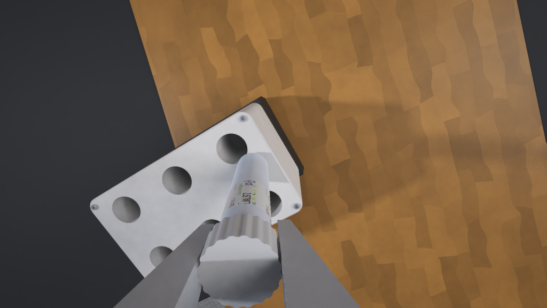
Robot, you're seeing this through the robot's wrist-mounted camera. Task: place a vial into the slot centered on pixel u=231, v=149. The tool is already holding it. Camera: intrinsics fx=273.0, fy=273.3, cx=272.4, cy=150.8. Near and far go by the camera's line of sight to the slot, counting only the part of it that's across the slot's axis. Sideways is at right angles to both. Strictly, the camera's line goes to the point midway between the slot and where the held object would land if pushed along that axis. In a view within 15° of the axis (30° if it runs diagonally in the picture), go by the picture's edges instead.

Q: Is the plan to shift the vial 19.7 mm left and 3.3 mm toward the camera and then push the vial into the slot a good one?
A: No. Swing the vial's back end 4° left and 3° away from the camera, pivoting on its tip. Then make that move, and slide it straight in.
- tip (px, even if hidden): [252, 167]
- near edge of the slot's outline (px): [239, 135]
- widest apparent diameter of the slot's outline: 32 px
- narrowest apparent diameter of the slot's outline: 30 px
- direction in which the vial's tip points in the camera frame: [-0.03, -0.25, 0.97]
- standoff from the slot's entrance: 2.5 mm
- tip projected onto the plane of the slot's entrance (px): [253, 166]
